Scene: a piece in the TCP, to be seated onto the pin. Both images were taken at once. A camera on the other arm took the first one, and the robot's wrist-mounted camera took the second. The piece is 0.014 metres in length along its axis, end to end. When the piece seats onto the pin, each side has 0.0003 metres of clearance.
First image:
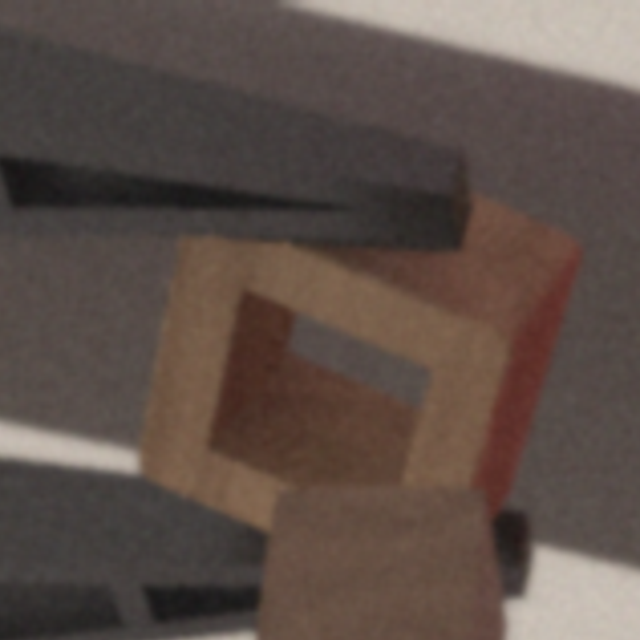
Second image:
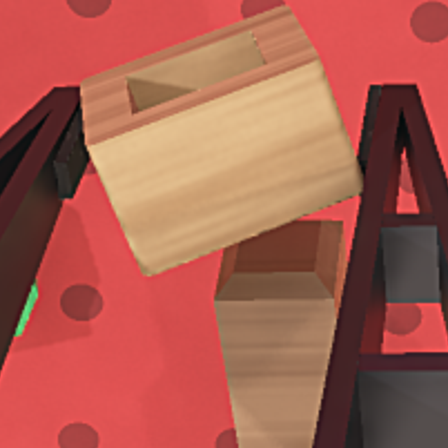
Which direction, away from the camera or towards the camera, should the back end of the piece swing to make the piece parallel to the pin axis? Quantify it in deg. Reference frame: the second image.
towards, 17.6 degrees
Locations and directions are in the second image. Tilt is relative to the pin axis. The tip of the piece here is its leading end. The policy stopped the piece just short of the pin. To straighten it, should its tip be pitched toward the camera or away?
Its tip should be pitched away from the camera.
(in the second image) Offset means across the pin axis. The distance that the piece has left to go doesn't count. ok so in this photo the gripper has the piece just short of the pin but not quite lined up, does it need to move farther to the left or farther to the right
farther to the right
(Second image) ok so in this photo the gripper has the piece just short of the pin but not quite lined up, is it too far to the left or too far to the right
too far to the left
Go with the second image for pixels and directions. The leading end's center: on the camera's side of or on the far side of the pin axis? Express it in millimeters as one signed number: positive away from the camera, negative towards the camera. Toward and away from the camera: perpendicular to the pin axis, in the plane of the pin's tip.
-6
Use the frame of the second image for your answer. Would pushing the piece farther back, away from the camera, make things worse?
No
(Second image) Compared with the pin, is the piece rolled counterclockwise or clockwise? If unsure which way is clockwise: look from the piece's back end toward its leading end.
counterclockwise
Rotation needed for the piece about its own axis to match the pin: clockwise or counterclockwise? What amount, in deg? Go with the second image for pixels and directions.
clockwise, 17.8 degrees
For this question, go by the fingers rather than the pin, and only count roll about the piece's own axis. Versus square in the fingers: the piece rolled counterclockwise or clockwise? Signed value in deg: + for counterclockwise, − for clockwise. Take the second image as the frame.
16.5
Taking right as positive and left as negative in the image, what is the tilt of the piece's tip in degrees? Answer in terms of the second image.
12.6°
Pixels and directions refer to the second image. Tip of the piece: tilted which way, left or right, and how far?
12.6° to the right
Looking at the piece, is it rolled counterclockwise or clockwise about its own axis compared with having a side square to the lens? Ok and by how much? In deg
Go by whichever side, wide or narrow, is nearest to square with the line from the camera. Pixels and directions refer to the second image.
clockwise, 1.0 degrees
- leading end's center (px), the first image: (317, 410)
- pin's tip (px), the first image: (397, 534)
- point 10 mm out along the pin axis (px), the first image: (410, 416)
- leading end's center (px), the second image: (244, 196)
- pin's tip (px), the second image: (278, 245)
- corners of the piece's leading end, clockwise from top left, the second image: (130, 199), (331, 122), (370, 192), (143, 280)
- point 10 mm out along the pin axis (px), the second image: (267, 171)
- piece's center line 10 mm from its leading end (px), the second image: (207, 104)
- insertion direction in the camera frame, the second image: [0.01, 0.78, 0.62]
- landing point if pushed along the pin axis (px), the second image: (257, 286)
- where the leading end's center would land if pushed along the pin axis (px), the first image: (298, 551)
